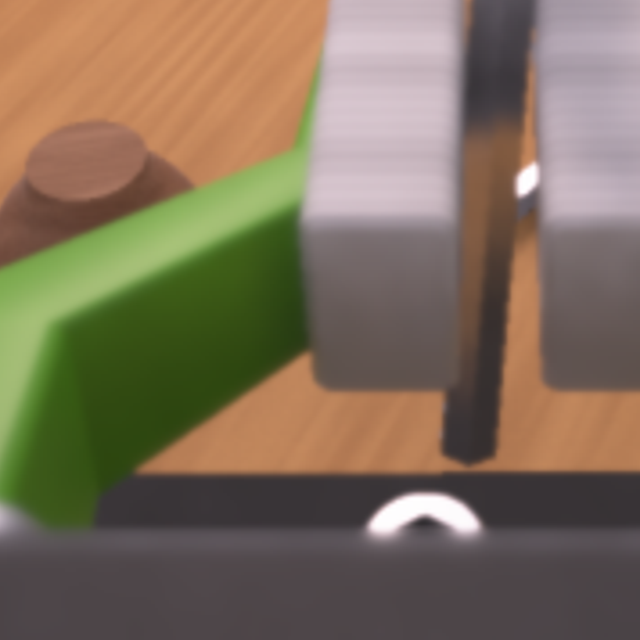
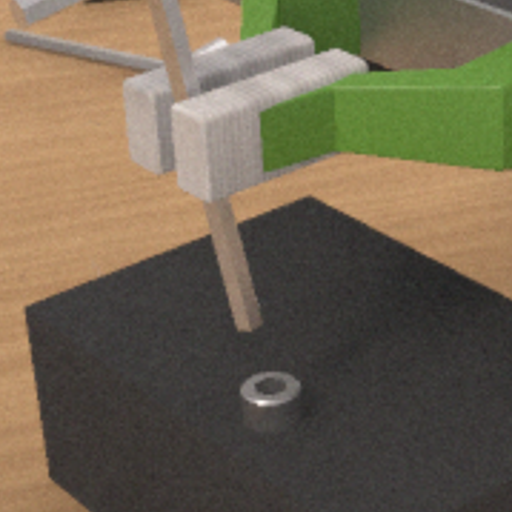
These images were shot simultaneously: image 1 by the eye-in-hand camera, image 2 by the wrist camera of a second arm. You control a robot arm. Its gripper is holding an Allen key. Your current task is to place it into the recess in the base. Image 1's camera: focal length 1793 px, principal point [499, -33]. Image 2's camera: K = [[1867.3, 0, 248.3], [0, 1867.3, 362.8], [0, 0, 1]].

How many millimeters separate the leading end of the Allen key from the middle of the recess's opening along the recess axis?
9.2 mm
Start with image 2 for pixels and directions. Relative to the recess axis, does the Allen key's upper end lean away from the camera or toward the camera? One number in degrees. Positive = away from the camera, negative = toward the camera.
-1
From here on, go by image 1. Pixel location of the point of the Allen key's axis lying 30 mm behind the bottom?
[497, 67]
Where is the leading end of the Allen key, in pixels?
[468, 447]
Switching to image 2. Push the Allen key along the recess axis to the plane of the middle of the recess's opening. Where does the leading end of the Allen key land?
[254, 379]
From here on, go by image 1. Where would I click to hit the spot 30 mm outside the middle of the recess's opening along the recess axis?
[412, 231]
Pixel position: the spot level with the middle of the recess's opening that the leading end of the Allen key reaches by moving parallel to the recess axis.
[469, 534]
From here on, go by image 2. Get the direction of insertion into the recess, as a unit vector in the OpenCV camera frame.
[0.07, 0.86, 0.51]
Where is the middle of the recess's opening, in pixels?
[270, 386]
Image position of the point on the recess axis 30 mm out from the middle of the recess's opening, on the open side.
[257, 201]
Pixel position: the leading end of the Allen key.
[249, 325]
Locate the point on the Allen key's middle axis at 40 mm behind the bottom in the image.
[182, 75]
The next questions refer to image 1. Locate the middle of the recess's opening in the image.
[424, 541]
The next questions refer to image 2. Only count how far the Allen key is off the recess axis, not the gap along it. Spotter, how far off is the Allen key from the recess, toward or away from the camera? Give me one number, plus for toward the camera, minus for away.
-2.3 mm
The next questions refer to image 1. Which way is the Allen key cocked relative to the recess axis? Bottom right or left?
Left
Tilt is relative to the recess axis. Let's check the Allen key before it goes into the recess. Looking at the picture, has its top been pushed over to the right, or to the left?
Right
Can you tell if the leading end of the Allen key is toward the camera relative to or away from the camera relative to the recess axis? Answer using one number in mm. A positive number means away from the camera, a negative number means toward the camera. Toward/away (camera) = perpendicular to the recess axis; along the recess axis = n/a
+0.5
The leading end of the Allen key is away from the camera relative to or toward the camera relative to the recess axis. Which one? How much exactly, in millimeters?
Away, 0.5 mm
